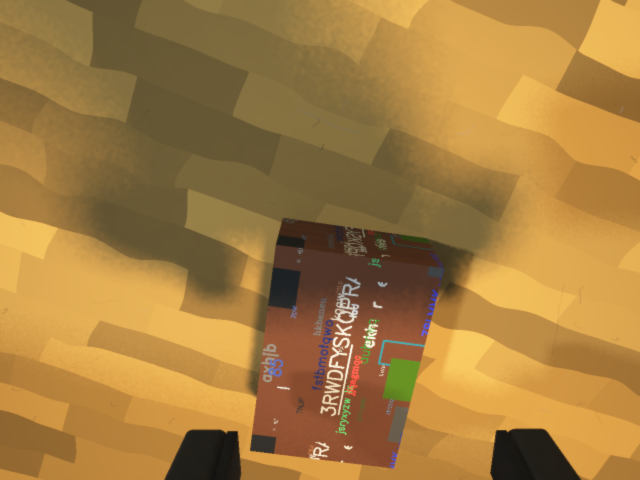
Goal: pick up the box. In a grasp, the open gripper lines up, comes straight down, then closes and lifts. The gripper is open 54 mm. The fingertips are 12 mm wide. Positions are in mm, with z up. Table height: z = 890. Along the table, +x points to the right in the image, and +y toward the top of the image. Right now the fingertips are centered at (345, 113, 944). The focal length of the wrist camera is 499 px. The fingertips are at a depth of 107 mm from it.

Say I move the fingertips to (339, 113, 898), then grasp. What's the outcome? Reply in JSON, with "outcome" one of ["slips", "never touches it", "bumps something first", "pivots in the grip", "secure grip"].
{"outcome": "secure grip"}
